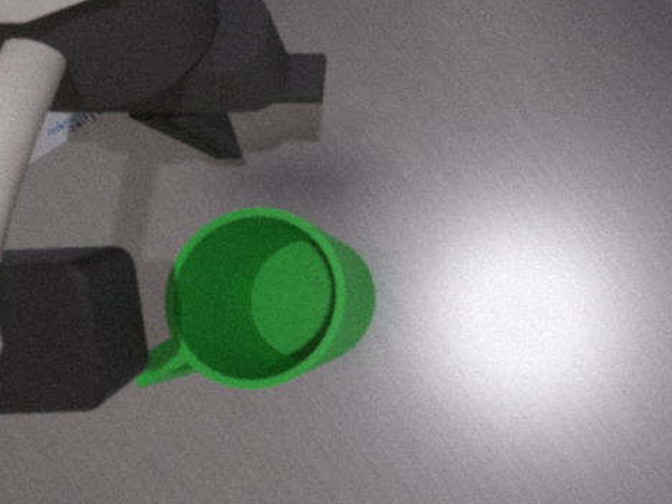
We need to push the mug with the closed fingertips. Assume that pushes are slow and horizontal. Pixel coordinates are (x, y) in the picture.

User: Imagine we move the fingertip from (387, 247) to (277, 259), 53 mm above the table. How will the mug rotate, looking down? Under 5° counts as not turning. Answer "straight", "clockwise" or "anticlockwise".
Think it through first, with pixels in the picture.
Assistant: In the picture, it goes mostly left.
The center of mass is at (280, 304). Projected to the push's height, it's at (268, 304).
The push's line passes above the center of mass.
Pushing left, above the center of mass, turns it counterclockwise.
Answer: anticlockwise
